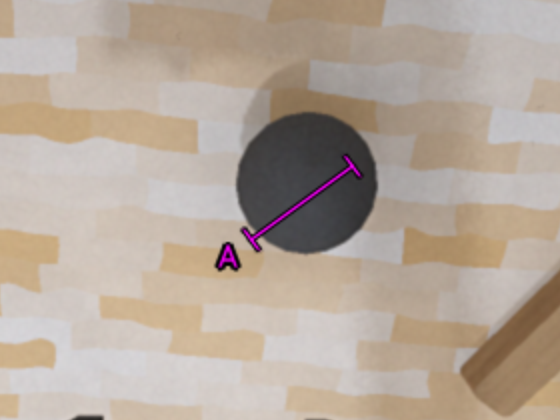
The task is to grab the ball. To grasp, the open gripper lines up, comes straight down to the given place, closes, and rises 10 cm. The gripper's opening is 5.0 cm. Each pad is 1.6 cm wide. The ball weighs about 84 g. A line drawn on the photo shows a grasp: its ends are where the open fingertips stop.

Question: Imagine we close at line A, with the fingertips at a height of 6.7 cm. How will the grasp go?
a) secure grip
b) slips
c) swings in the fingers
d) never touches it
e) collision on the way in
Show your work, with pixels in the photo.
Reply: Open fingertips: (251, 239) and (352, 166)
Way in: clear.
Between the pads: nothing. They close 0.3 cm short of it.
Answer: d
